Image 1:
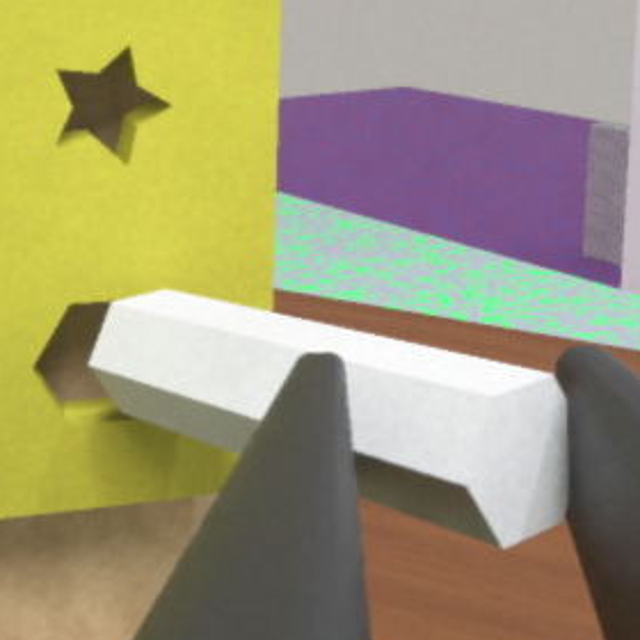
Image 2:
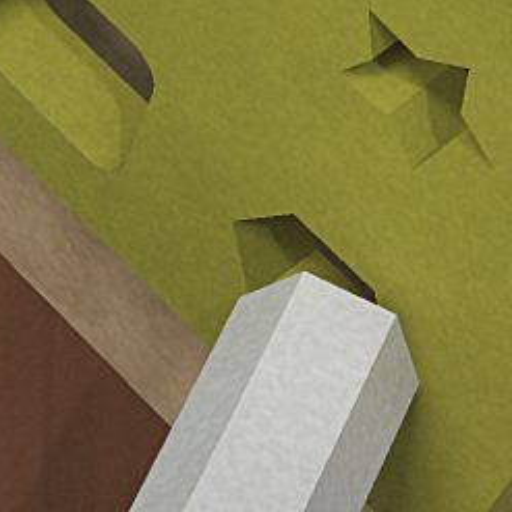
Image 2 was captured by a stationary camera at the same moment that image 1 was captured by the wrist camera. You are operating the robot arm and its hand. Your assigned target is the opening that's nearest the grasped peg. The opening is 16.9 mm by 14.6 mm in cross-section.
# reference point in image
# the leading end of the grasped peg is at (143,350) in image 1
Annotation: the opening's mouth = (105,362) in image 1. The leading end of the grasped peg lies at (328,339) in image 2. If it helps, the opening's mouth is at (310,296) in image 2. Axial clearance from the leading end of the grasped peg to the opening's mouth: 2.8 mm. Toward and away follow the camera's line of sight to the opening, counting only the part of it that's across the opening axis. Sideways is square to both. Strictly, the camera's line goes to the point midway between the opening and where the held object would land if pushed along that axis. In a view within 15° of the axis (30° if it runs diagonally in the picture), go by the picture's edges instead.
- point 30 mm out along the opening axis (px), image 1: (161,463)
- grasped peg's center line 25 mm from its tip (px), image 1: (277,388)
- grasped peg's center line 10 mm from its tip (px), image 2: (282,433)
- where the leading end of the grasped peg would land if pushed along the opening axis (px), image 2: (353,319)
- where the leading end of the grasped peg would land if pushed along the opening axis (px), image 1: (138,342)

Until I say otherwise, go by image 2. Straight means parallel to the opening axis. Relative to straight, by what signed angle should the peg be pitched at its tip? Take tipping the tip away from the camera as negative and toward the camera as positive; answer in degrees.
+11.1°

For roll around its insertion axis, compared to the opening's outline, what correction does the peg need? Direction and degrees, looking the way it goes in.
Clockwise 3.7°

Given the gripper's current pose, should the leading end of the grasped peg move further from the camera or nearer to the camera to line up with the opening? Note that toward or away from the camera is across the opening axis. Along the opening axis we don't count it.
further

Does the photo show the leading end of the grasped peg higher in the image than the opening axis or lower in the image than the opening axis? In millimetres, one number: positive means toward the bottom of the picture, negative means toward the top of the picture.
3.4

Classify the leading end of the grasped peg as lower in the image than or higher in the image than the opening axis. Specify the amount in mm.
3.4 mm lower

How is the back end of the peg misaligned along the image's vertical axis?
Tilted down

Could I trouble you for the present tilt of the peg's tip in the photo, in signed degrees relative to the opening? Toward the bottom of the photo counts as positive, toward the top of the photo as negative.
-19.0°

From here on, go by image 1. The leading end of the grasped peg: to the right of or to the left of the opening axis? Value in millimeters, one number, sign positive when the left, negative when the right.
-4.4
